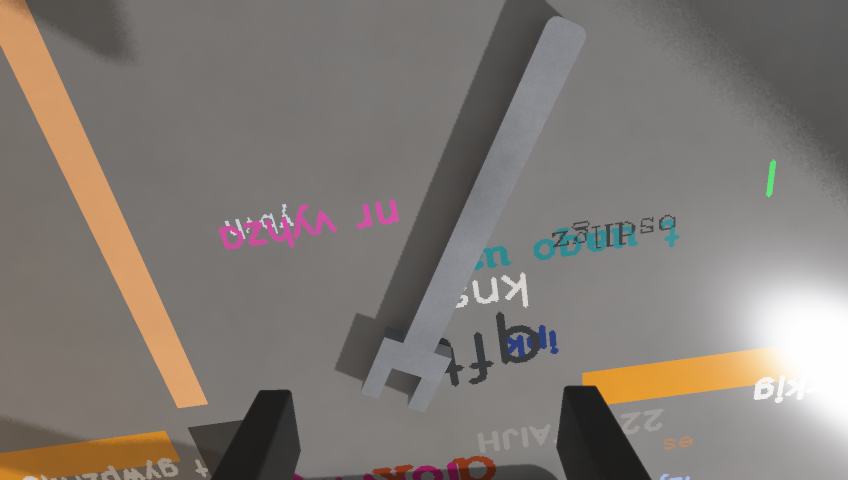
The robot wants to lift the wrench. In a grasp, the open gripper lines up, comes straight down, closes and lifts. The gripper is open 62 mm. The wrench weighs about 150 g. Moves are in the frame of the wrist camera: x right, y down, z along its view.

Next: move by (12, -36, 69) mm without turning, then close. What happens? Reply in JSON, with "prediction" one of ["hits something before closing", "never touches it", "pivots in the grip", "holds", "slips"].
{"prediction": "holds"}

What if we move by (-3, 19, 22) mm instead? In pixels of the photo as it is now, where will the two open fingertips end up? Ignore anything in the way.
(307, 459) and (527, 456)

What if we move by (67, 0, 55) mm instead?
(528, 362) and (705, 359)

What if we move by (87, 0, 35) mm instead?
(607, 378) and (808, 376)

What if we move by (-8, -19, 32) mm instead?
(299, 317) and (502, 314)
